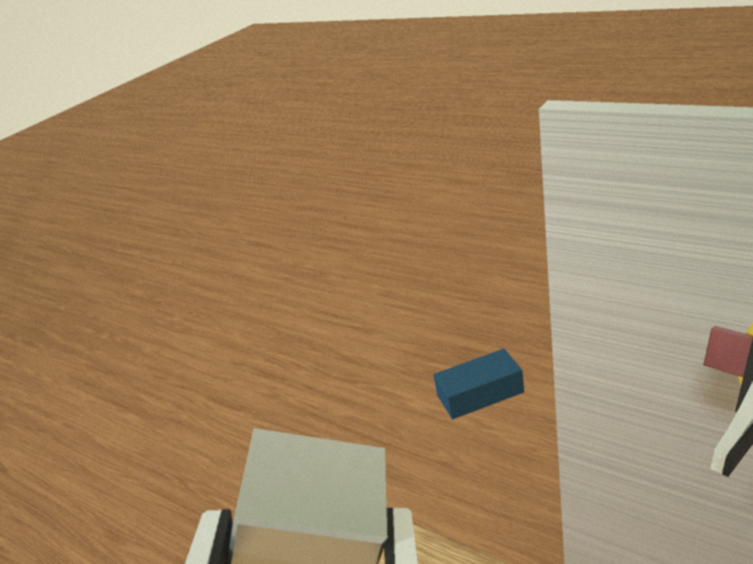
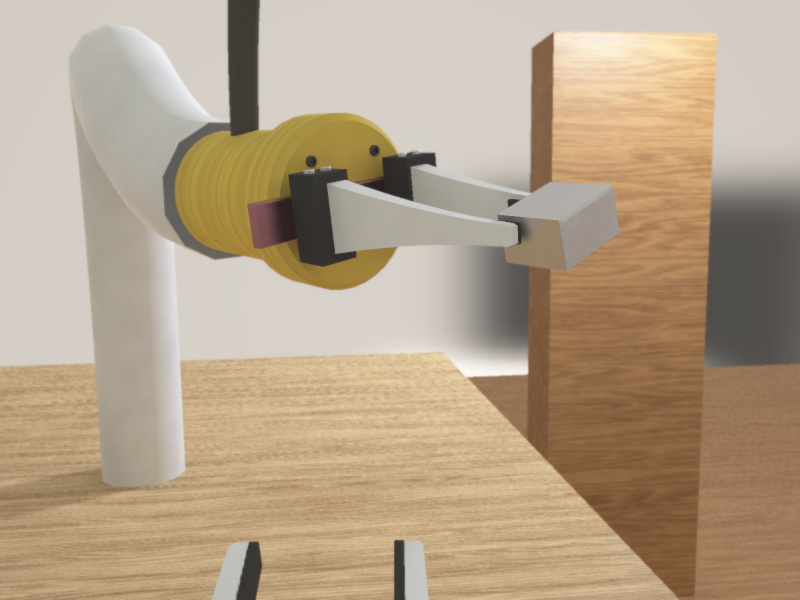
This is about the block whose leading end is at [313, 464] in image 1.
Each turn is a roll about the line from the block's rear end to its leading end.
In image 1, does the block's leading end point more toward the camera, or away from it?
away
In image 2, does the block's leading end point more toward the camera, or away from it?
toward
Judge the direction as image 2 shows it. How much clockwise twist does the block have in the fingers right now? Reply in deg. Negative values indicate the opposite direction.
-12
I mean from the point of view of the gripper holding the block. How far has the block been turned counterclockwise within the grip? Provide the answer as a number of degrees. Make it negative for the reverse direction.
-12
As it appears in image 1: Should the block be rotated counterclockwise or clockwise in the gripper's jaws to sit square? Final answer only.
counterclockwise
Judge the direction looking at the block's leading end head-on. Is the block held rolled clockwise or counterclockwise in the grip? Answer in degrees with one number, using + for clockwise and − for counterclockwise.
-12
